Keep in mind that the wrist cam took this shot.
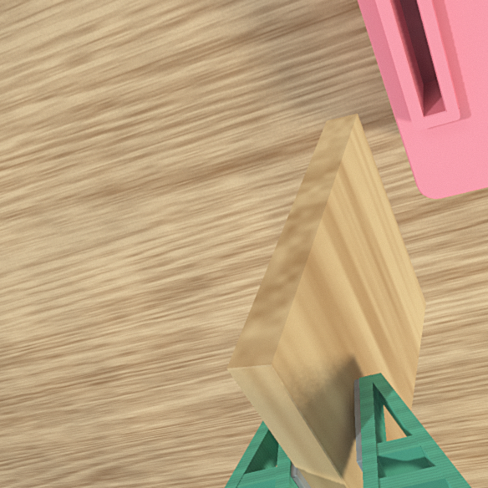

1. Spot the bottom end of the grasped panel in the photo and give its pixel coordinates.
[381, 221]
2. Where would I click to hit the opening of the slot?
[412, 34]
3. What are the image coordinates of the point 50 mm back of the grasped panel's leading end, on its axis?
[342, 389]
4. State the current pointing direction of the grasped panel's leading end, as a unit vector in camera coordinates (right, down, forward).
[0.18, -0.70, 0.69]
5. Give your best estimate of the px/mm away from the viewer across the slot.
3.2
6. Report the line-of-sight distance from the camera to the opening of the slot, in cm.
22.4 cm
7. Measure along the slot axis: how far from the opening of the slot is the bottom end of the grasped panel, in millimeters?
84.3 mm
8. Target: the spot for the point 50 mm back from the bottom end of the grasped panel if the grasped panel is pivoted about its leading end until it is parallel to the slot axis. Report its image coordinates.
[370, 383]
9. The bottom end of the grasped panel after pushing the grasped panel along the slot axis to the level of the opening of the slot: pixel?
[392, 73]
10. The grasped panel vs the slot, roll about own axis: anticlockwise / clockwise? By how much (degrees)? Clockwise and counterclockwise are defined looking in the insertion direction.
0.0°
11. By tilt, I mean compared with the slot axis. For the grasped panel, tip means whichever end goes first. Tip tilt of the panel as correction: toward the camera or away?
As correction, the tip should be tilted 2.7° away from the camera.
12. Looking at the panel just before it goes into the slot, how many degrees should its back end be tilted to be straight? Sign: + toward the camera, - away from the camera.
+2.7°
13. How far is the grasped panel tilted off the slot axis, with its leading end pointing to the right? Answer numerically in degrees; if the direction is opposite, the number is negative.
5.9
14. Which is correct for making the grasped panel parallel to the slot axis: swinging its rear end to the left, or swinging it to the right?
right
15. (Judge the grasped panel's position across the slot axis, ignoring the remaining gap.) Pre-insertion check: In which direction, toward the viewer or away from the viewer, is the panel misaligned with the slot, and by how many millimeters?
Away from the viewer, 12.6 mm
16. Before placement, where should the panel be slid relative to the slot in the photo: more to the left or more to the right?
It should be slid more to the right.
